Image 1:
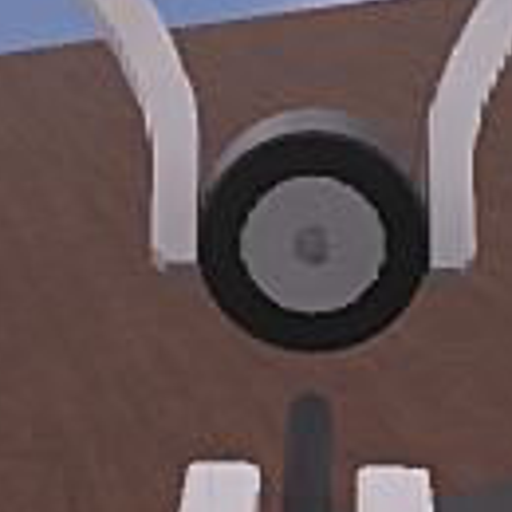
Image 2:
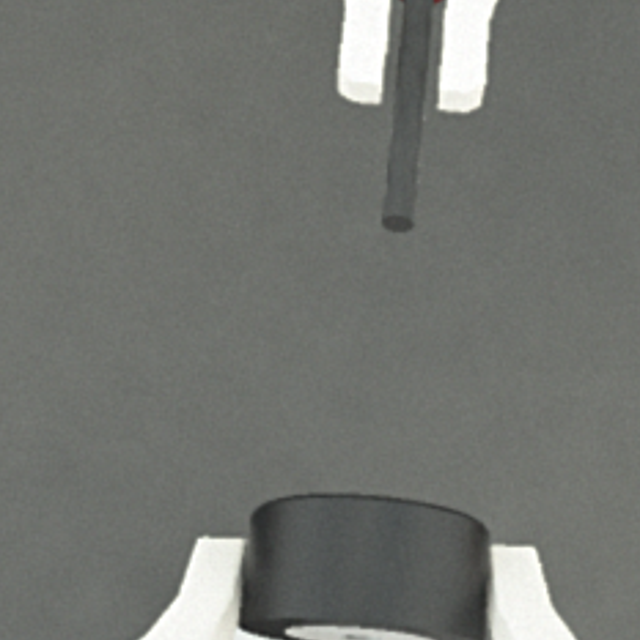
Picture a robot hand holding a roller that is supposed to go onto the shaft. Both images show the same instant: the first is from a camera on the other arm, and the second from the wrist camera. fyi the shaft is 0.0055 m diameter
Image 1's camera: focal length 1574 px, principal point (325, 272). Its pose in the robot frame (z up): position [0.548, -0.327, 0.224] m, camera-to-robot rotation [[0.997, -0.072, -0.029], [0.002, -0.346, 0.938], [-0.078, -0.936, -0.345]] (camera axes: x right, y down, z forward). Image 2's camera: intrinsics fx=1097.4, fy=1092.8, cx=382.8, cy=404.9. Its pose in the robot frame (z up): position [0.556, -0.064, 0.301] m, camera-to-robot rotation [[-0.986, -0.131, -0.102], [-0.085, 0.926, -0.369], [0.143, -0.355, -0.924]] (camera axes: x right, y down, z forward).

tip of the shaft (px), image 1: (309, 413)
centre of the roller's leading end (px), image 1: (313, 245)
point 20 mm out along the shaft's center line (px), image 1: (311, 347)
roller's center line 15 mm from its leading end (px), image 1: (313, 218)
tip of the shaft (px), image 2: (397, 224)
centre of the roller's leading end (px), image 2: (370, 522)
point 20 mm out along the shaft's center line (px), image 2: (387, 333)
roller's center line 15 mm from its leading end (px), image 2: (362, 627)
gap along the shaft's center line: 51.9 mm
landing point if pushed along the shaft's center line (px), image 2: (399, 214)
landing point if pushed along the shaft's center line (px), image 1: (309, 390)
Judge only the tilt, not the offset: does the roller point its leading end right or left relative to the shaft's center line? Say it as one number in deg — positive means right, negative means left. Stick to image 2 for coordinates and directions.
-0.5
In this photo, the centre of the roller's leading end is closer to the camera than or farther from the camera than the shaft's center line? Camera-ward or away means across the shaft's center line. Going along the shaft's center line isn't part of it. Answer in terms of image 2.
closer
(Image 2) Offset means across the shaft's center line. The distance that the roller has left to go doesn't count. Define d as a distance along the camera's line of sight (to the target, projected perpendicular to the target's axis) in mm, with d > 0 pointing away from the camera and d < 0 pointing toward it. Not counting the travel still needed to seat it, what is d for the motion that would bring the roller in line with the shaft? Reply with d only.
2.9
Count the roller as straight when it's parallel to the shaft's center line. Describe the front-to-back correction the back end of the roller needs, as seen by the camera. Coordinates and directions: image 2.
Leaning toward the camera
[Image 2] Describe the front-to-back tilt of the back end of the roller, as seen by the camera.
Leaning away from the camera
